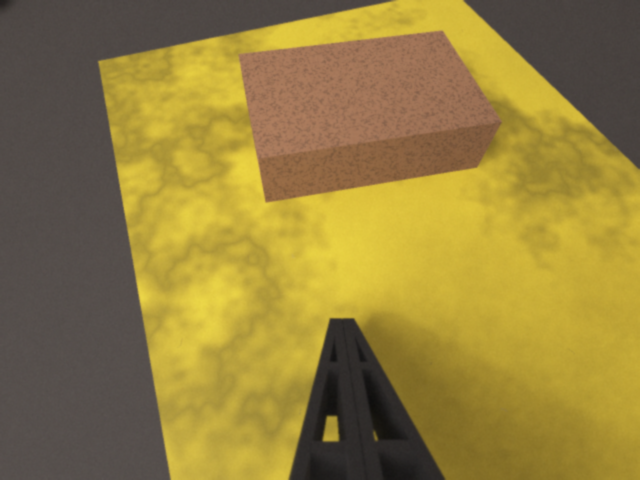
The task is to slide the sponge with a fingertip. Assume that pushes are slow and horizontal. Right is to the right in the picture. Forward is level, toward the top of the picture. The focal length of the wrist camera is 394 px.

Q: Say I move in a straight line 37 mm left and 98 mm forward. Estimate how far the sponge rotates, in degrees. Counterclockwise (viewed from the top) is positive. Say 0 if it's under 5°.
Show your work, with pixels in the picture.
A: The push goes from (341, 336) to (253, 123).
In the picture, it goes mostly up.
The center of mass is at (359, 111).
The push's line passes left of the center of mass.
Pushing up, left of the center of mass, turns it clockwise.
Answer: -28

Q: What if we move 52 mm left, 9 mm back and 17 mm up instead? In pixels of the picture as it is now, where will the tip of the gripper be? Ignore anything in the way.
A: (156, 349)

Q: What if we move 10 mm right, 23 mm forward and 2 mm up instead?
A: (367, 271)

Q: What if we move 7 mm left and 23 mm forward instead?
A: (319, 273)
